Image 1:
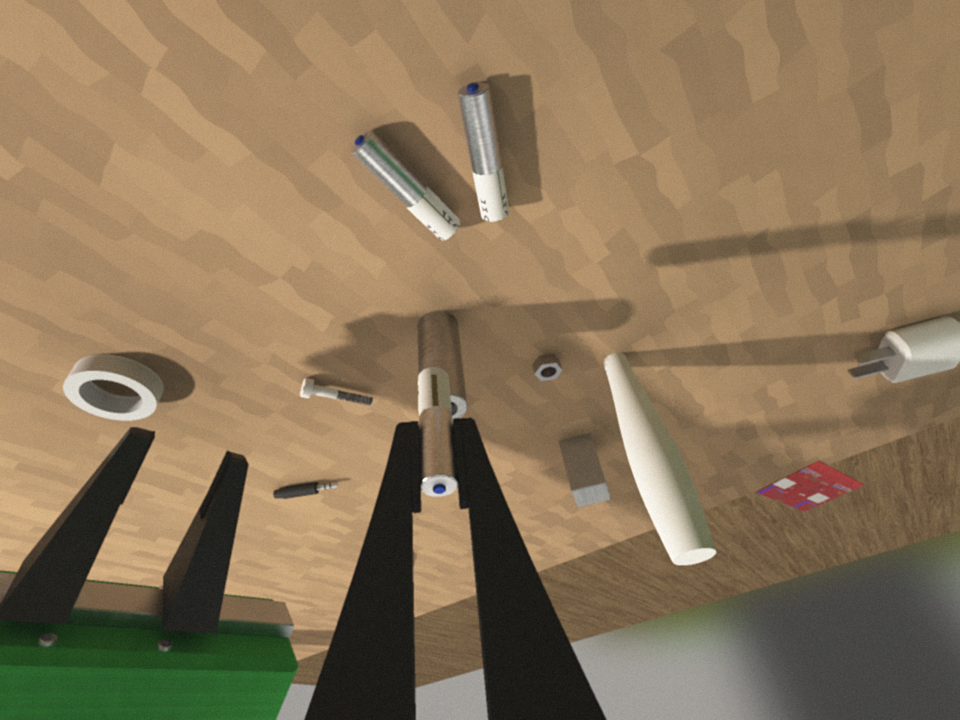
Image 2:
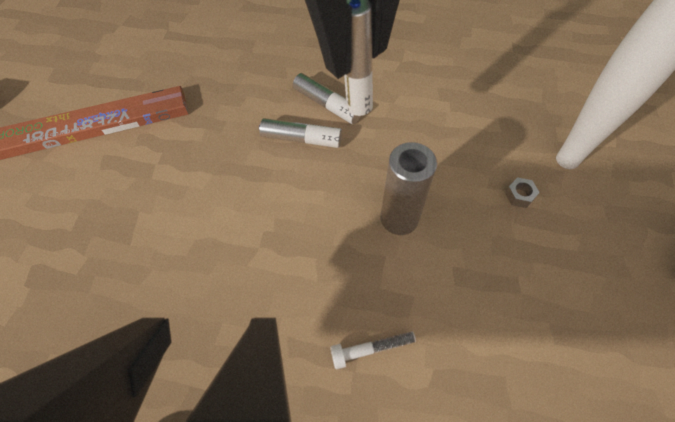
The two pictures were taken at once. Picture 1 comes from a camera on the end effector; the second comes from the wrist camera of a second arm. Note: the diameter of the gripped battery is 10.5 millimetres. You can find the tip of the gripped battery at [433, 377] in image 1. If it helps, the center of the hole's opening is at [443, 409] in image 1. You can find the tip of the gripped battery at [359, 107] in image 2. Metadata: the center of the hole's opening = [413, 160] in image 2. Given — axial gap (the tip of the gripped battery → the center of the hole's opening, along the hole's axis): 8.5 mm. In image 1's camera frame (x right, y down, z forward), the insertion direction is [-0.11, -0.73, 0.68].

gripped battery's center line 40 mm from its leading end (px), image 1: [438, 474]
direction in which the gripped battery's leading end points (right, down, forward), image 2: [0.08, 0.55, 0.83]

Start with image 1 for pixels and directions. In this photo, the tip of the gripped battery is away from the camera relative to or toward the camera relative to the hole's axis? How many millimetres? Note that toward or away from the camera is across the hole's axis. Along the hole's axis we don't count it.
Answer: toward, 29.6 mm

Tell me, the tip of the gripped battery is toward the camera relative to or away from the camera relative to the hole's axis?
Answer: toward

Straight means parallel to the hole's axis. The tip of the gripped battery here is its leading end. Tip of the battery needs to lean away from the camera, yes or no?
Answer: No

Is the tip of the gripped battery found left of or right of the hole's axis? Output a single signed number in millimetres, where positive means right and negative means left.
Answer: -3.0

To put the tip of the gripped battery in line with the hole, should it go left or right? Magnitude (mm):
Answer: right, 3.0 mm
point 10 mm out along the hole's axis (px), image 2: [416, 145]
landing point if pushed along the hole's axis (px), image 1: [432, 359]
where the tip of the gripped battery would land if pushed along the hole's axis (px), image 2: [359, 120]
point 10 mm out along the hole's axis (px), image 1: [445, 430]

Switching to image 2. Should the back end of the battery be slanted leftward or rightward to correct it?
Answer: It should be slanted rightward.

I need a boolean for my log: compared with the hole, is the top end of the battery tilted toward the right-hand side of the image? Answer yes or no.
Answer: no
